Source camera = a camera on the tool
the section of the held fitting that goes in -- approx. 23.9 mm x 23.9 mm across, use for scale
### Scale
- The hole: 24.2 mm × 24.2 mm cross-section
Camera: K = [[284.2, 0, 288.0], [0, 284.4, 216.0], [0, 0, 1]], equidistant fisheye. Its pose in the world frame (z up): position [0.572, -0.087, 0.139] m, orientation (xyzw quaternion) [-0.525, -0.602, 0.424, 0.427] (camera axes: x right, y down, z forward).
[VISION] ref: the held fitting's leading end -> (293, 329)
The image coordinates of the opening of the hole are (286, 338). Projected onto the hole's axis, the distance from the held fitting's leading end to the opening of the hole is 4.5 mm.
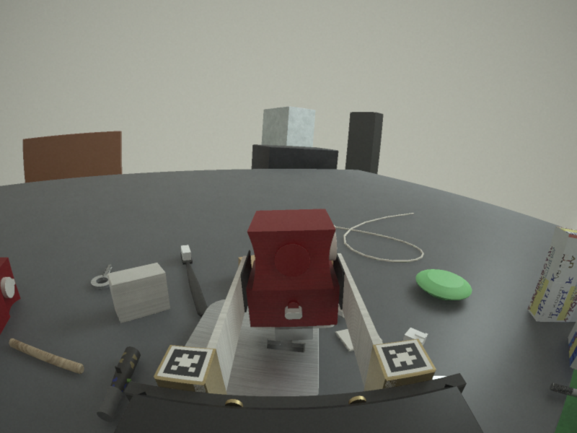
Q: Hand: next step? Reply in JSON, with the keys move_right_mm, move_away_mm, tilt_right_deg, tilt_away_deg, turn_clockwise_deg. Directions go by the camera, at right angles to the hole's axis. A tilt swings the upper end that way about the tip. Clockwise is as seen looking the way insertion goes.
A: {"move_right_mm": -4.4, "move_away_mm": -4.5, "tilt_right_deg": 6, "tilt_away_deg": 0, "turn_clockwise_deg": 5}
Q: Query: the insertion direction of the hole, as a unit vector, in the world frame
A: [0.00, 0.00, -1.00]
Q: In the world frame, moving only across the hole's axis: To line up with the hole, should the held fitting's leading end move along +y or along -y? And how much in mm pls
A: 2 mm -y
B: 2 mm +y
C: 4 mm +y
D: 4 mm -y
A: D
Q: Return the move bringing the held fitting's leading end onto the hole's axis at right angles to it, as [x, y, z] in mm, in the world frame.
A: [4.6, -4.3, 0.0]
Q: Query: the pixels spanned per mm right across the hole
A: 1.5
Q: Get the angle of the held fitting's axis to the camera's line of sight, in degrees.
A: 51.8
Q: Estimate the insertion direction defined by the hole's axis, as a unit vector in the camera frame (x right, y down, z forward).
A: [-0.07, 0.96, 0.28]
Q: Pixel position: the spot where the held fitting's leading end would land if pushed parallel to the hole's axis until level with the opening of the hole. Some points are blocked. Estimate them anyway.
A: (293, 334)
